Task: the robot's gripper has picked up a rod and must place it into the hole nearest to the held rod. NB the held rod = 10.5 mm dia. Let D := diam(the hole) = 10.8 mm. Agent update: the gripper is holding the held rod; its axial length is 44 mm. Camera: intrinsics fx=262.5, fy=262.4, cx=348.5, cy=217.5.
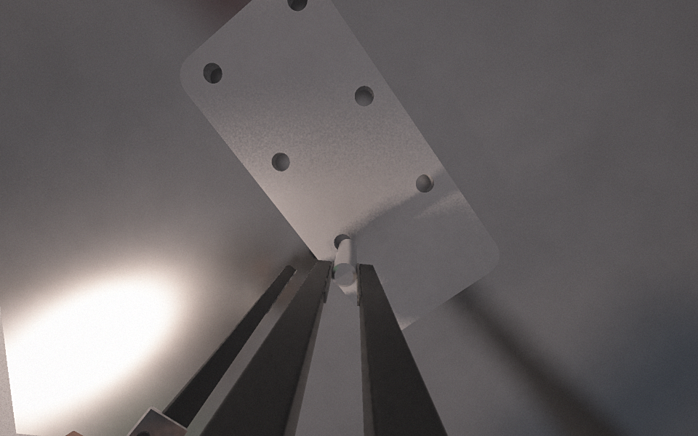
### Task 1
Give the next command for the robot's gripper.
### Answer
Shift the rod 3.4 mm to the left. Then guide it straight in.
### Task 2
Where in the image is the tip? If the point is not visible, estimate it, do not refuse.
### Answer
[348, 247]
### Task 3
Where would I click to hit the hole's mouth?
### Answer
[342, 242]
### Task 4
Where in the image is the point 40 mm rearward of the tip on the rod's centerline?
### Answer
[344, 272]
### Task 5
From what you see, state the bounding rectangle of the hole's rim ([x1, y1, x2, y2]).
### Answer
[333, 234, 351, 251]
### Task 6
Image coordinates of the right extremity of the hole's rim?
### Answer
[351, 242]
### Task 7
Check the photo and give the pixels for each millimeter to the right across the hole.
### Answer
1.6
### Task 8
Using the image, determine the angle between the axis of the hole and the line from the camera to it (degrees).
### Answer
15°
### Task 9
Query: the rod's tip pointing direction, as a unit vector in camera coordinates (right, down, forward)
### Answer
[0.04, -0.16, 0.99]
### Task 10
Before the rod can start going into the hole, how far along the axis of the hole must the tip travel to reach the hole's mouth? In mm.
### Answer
Can't tell exactly from nearly end-on: probably 0 to 12 mm. A look from the side would help.
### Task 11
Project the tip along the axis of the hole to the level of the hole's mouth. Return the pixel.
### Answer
[348, 242]
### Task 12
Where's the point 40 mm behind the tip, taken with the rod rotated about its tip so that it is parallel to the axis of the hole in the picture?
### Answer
[346, 273]
